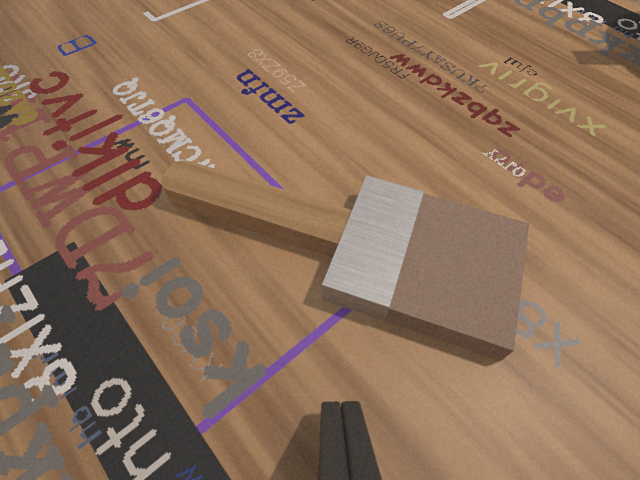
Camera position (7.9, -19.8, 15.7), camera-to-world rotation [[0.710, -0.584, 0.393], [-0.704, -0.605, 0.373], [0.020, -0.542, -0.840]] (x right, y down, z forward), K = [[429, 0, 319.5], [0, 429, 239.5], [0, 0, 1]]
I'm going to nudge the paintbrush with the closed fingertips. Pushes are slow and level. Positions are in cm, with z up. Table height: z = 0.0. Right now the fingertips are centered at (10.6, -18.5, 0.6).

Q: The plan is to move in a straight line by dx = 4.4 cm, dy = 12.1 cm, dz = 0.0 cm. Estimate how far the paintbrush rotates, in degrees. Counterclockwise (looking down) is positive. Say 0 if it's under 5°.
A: -19
